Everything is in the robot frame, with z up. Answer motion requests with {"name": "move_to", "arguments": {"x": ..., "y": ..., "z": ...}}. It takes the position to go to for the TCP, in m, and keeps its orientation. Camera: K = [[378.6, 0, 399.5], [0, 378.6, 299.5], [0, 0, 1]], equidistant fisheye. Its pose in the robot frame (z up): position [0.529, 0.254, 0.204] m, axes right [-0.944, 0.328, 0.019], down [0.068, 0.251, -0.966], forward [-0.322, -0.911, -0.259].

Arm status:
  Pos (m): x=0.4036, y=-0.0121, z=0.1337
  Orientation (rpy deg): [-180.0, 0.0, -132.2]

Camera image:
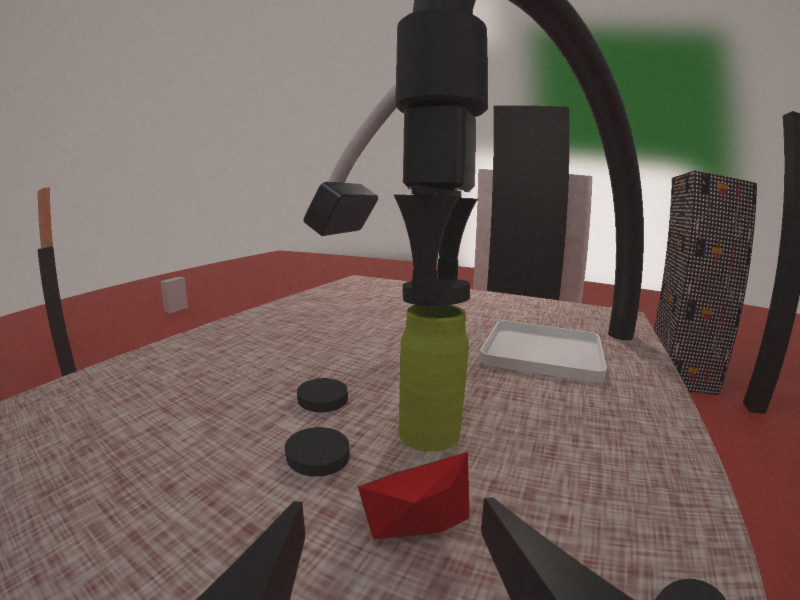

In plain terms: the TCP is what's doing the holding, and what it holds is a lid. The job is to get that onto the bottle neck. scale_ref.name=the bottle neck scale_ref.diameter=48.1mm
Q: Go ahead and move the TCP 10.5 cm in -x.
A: {"name": "move_to", "arguments": {"x": 0.2986, "y": -0.0121, "z": 0.1337}}
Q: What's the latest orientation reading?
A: [-180.0, 0.0, -132.2]
